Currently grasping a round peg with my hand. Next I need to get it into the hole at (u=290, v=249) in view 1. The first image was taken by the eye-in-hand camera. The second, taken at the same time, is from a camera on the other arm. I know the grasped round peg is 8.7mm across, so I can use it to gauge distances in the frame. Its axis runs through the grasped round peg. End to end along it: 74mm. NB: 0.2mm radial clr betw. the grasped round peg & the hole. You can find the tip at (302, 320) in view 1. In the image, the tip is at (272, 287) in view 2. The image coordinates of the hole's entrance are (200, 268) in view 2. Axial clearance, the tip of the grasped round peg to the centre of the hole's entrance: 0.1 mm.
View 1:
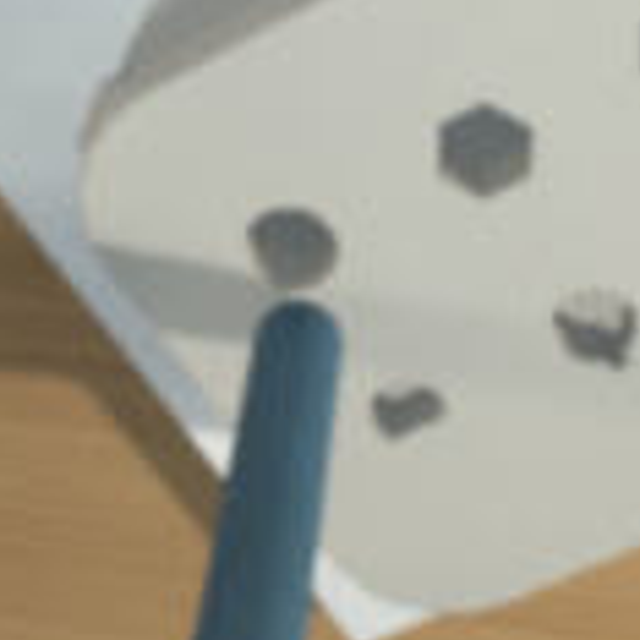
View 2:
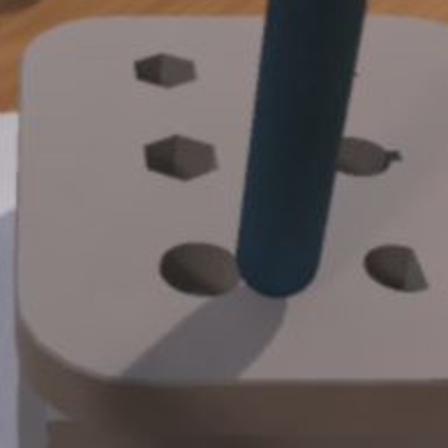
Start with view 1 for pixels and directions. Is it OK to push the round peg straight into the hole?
Not yet. Move the round peg 2.3 mm to the left and 7.6 mm toward the viewer. Then push it straight in.
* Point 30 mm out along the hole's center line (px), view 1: (256, 432)
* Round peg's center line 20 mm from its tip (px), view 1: (282, 441)
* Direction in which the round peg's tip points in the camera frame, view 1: [0.01, -0.51, 0.86]
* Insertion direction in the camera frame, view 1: [0.01, -0.51, 0.86]
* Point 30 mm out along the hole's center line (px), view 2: (225, 22)
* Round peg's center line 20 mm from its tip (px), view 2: (297, 129)
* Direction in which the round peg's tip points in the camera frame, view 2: [0.01, 0.81, 0.58]
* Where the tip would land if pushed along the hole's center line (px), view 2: (272, 288)
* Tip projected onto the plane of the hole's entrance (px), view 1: (302, 320)
